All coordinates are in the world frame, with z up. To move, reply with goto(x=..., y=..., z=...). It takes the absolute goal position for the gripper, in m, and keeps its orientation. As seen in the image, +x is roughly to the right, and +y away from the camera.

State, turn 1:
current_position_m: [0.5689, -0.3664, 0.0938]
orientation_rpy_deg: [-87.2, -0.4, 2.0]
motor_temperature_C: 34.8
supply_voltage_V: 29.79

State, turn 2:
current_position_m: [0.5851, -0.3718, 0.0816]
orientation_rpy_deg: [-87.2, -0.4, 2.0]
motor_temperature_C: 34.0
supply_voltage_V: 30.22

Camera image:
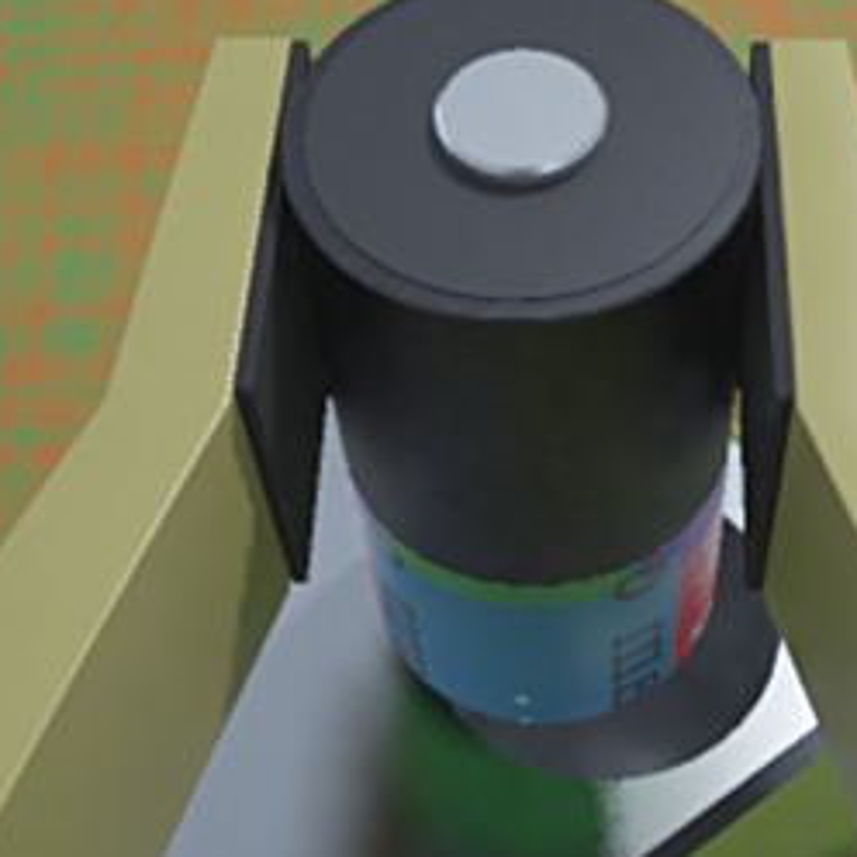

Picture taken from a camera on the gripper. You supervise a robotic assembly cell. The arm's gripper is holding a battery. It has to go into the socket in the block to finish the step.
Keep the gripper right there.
goto(x=0.5851, y=-0.3718, z=0.0816)
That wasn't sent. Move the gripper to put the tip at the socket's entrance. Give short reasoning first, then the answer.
Now at [0.5851, -0.3718, 0.0816]
Move by [0.0047, -0.0022, -0.0035]
x: 0.5851 + 0.0047 = 0.5898
y: -0.3718 - 0.0022 = -0.3740
z: 0.0816 - 0.0035 = 0.0781
Answer: goto(x=0.5898, y=-0.3740, z=0.0781)
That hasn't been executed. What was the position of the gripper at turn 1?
[0.5689, -0.3664, 0.0938]
